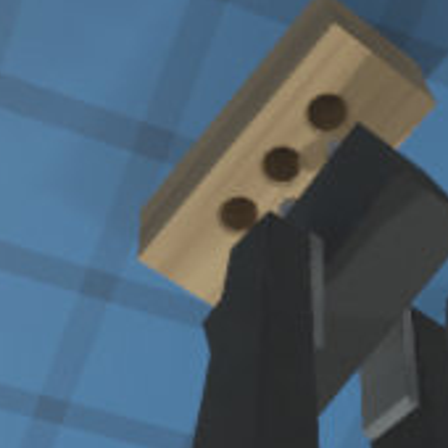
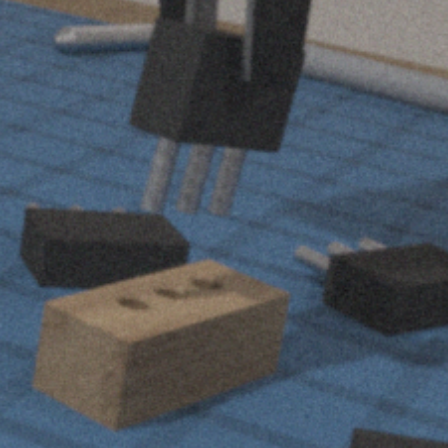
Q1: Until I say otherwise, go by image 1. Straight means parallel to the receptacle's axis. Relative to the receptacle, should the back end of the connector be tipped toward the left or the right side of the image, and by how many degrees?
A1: Toward the left side, 7 degrees

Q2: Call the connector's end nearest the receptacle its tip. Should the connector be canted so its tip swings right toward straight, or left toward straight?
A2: Right

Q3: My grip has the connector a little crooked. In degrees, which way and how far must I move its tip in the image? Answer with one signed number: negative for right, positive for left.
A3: -7°

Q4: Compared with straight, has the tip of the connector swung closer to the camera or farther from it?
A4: farther

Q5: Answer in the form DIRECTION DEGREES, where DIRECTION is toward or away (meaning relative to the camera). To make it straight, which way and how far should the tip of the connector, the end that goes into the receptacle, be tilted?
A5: toward 7

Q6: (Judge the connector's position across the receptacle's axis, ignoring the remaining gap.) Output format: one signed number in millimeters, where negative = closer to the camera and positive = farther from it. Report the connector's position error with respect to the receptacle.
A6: -1

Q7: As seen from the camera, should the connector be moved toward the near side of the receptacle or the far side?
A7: far

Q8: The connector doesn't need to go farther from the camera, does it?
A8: Yes, it does.
